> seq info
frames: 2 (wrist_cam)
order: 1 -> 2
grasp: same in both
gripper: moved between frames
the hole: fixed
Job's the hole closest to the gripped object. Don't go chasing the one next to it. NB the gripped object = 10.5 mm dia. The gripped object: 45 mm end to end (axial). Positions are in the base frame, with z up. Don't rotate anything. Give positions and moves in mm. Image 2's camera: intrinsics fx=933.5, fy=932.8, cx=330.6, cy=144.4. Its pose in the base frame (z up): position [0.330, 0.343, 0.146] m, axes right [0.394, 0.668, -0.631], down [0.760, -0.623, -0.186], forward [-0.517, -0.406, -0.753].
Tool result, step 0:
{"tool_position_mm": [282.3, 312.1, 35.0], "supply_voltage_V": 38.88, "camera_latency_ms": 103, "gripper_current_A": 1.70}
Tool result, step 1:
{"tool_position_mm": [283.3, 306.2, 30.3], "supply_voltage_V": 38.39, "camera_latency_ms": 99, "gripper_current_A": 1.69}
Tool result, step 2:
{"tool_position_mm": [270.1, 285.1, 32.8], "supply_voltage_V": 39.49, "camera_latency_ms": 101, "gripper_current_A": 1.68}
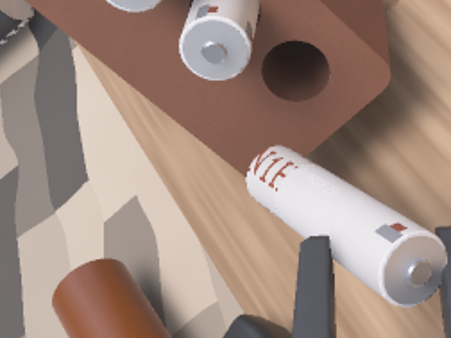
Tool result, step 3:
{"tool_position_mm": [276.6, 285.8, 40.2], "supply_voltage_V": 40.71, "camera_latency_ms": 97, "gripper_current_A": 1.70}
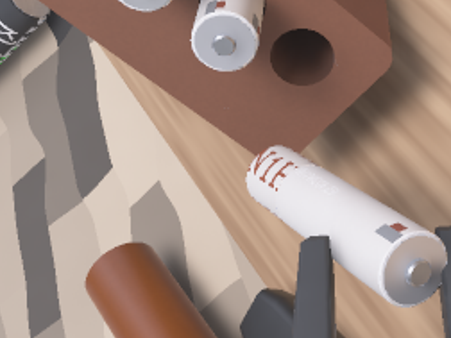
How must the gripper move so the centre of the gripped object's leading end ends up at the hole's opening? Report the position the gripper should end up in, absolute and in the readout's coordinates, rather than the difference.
[259.5, 298.9, 36.3]

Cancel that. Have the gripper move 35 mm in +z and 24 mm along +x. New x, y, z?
[300.6, 285.8, 75.2]
